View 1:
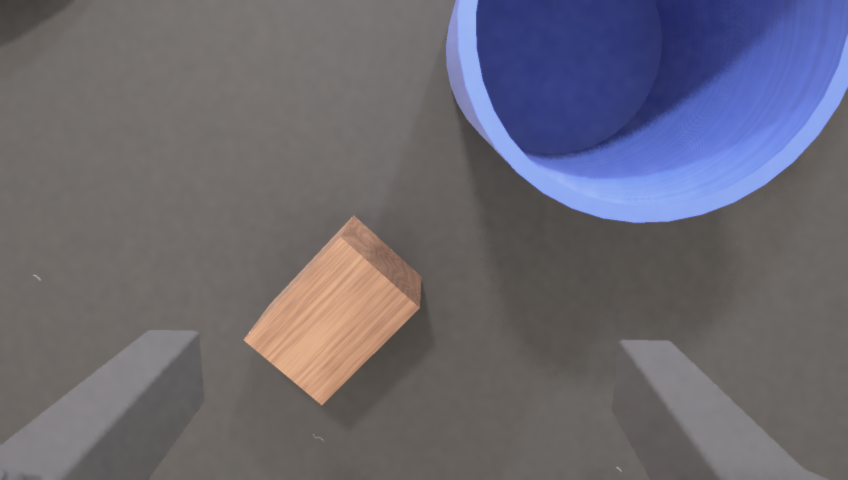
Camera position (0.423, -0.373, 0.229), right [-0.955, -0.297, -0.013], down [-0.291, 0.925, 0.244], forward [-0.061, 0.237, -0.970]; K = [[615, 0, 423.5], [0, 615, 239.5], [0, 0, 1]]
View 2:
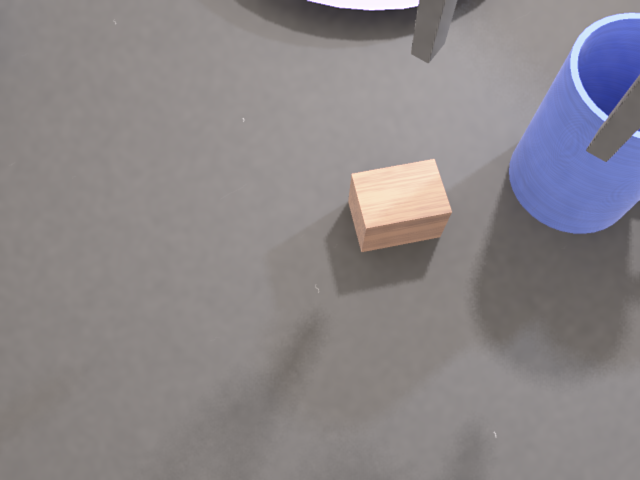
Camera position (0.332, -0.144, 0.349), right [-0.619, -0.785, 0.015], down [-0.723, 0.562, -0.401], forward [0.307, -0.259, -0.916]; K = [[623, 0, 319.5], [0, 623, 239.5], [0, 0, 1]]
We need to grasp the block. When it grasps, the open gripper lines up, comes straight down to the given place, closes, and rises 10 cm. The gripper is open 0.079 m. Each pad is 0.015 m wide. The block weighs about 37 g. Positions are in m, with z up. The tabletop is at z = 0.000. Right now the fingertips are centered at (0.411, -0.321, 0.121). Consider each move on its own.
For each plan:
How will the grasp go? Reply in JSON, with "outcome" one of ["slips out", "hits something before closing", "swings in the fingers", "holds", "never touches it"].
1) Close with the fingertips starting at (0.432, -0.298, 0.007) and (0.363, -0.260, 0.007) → {"outcome": "hits something before closing"}
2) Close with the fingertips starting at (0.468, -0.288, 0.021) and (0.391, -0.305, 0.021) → {"outcome": "holds"}
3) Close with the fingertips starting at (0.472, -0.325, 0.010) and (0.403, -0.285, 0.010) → {"outcome": "holds"}
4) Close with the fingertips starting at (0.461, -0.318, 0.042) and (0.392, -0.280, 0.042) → {"outcome": "never touches it"}
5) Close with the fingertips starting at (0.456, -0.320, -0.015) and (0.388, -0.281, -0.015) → {"outcome": "hits something before closing"}
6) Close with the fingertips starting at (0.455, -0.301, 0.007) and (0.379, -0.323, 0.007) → {"outcome": "slips out"}
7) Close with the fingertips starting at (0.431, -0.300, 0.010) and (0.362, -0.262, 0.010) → {"outcome": "hits something before closing"}
